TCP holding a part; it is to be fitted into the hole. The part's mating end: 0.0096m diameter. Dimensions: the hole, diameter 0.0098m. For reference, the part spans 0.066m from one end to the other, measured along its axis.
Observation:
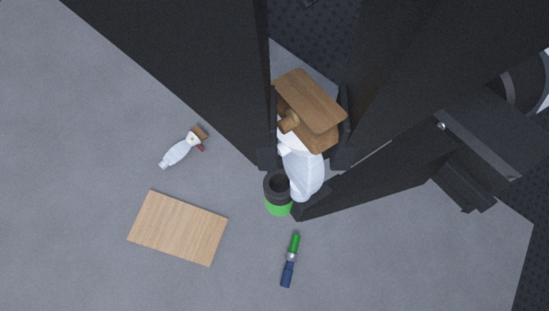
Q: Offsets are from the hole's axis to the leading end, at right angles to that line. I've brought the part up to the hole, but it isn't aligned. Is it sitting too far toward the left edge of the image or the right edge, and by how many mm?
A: The right edge, 9.8 mm
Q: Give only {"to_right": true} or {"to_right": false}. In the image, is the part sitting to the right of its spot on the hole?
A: {"to_right": true}
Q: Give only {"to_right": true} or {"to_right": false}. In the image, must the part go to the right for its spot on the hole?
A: {"to_right": false}
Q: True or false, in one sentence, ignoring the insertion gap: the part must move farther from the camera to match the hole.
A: True, it must move farther from the camera.
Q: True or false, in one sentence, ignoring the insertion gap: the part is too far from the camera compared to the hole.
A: False, it is not too far from the camera.
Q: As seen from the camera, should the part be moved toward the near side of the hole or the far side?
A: far
